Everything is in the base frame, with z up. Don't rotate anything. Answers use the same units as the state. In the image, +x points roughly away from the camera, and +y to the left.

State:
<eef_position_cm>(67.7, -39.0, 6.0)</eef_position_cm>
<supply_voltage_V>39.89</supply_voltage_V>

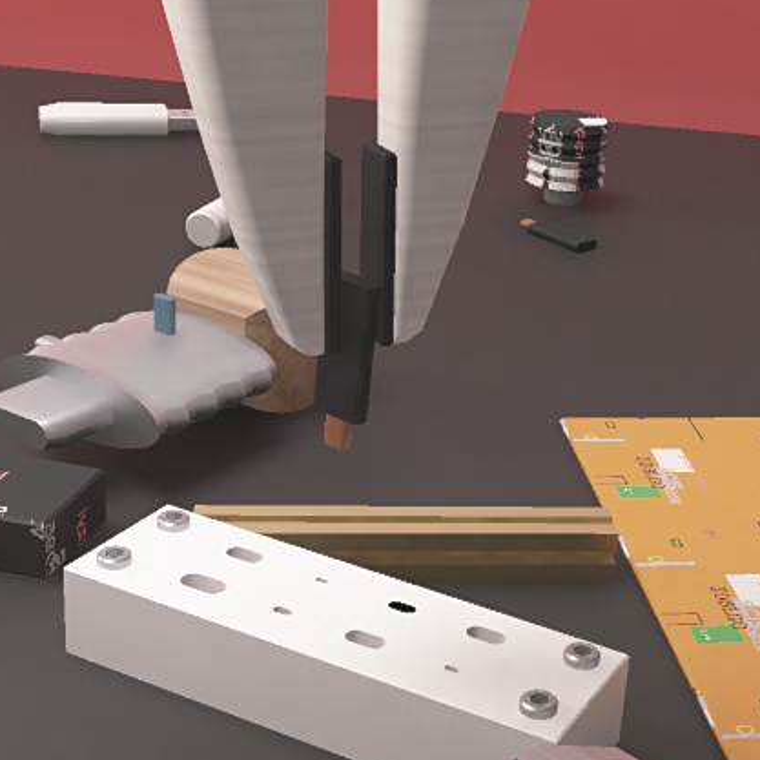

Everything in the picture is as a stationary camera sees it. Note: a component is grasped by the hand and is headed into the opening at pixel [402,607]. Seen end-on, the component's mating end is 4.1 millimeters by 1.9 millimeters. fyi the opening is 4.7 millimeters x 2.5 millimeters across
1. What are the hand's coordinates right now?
(67.7, -39.0, 6.0)
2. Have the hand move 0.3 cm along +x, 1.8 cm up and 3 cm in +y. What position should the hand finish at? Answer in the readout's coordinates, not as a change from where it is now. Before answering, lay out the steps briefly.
Now at (67.7, -39.0, 6.0)
Move by (0.3, 3.0, 1.8)
x: 67.7 + 0.3 = 68.0
y: -39.0 + 3.0 = -36.0
z: 6.0 + 1.8 = 7.8
=> (68.0, -36.0, 7.8)
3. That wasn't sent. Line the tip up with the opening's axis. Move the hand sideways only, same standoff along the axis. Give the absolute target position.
(68.0, -40.1, 6.0)
